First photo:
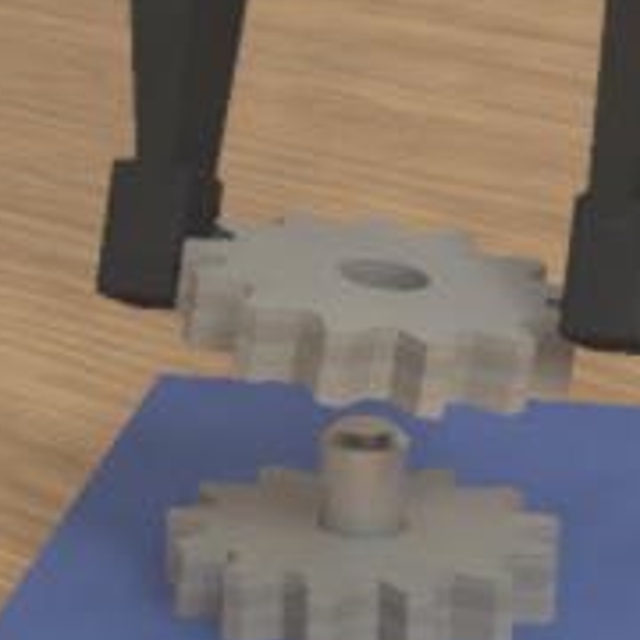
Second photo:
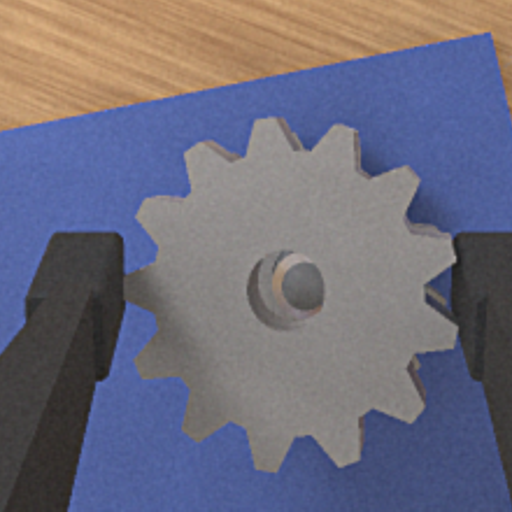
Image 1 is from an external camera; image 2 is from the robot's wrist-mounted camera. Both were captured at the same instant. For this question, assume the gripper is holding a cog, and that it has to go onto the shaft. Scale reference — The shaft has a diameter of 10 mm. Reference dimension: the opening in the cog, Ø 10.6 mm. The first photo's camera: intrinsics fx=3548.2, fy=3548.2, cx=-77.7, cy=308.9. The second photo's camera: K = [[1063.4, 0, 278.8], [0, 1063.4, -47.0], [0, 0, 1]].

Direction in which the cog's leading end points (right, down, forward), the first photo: [-0.10, 0.94, 0.33]
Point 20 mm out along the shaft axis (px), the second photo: (304, 308)
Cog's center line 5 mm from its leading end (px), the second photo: (289, 286)
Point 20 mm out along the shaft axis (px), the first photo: (369, 259)
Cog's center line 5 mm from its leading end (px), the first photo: (379, 303)
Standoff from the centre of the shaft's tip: 10.6 mm
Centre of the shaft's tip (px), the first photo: (365, 425)
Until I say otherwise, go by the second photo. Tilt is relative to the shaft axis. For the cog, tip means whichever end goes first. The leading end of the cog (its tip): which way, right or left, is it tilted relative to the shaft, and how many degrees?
Right, 7°
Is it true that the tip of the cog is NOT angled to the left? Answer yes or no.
yes
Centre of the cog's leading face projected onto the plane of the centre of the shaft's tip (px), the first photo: (370, 432)
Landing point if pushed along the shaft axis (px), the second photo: (295, 271)
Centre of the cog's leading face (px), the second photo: (294, 281)
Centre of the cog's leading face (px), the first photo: (372, 344)
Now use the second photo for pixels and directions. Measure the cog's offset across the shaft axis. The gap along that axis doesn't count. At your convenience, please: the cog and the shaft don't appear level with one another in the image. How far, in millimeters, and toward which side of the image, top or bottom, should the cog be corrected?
Toward the bottom, 2.1 mm
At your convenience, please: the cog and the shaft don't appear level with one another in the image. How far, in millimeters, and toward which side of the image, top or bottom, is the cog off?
Toward the top, 2.1 mm
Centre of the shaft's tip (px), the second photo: (305, 286)
